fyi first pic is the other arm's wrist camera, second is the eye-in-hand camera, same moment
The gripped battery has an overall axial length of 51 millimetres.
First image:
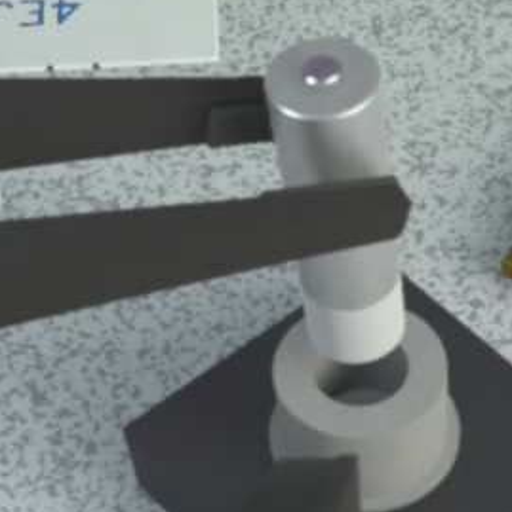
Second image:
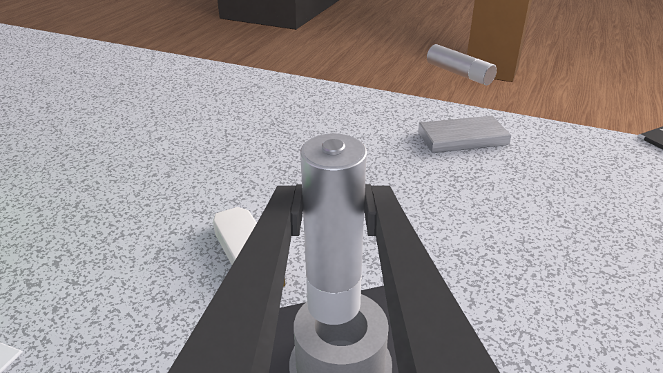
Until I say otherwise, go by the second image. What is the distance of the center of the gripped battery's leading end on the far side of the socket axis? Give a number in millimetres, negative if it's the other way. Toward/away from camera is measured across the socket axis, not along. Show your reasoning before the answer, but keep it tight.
The second image: bottom at (333, 304), socket at (341, 324)
The first image: bottom at (356, 326), socket at (360, 367)
Let g be the gap along the axis, d the offset away from the second image's camera, and s the offset to the right in the second image
s ≈ -2.0 mm
In the second image it looks 5.3 mm out along the axis: 0.66 g + 0.75 d + 0.01 s = 5.3
In the first image it looks -0.1 mm across the axis (right is positive): 0.93 d + 0.36 s = -0.1
Solving: g = 7.3 mm, d = 0.7 mm
=> 0.7
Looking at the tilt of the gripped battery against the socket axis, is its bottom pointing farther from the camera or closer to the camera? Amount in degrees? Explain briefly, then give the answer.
If it were straight, the gripped battery would be seen about 43° from end-on
It's seen about 41° from end-on
Its upper end leans 43 - 41 = 2° closer to the camera, so its bottom points farther from the camera
=> Farther, 2 degrees
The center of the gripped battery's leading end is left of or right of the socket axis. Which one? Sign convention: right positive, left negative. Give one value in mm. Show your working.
Bottom at (333, 304), socket at (341, 324)
Gap along the axis ≈ 7.3 mm
Pushed straight in, it lands at (333, 322)
Its miss has a component of 7.2 px left
Scale that way ≈ 3.6 px/mm
Offset = 7.2 / 3.6 = 2.0 mm
=> -2.0
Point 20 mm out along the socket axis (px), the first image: (354, 281)
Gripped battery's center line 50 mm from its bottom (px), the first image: (322, 75)
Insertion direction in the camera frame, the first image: [-0.05, 0.56, 0.83]
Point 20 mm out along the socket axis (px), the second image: (341, 271)
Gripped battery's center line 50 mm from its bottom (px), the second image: (333, 149)
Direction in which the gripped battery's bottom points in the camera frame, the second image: [0.00, 0.80, 0.60]
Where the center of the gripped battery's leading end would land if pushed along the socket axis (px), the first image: (358, 356)
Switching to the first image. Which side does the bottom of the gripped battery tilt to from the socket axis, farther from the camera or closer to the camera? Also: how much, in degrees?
Farther, 1 degree
